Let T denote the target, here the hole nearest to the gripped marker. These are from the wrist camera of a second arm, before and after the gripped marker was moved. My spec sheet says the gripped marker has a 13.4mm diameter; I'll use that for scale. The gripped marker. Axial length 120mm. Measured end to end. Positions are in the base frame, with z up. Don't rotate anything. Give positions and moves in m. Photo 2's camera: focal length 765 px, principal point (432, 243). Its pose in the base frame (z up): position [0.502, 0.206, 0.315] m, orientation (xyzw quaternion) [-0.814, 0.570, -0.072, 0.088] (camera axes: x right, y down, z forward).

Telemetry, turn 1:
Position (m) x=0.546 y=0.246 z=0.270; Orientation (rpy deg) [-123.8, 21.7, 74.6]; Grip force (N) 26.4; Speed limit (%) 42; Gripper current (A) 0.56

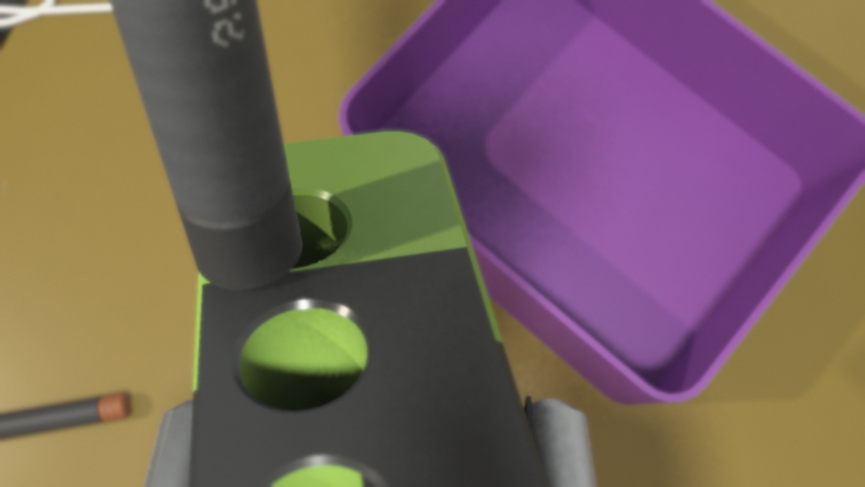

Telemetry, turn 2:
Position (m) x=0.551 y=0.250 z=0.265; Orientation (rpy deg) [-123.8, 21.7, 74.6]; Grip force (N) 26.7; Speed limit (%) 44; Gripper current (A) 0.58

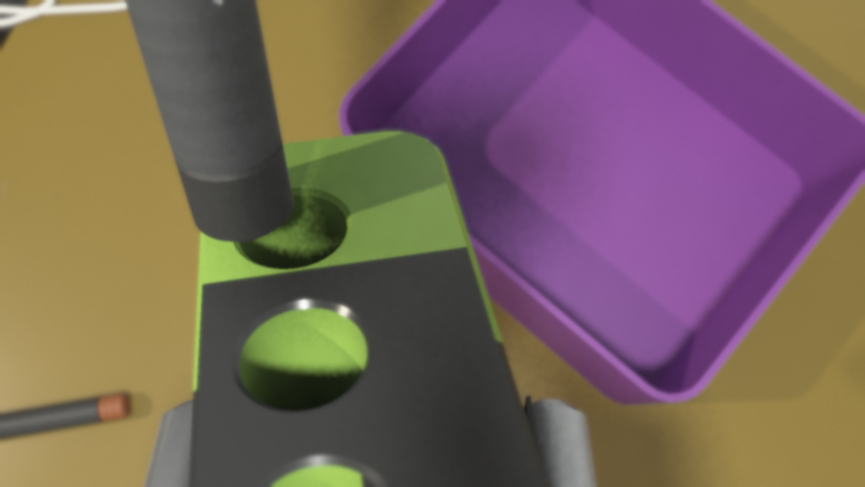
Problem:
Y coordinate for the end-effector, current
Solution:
0.250
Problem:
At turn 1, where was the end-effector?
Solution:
x=0.546 y=0.246 z=0.270
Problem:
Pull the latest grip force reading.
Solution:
26.7 N
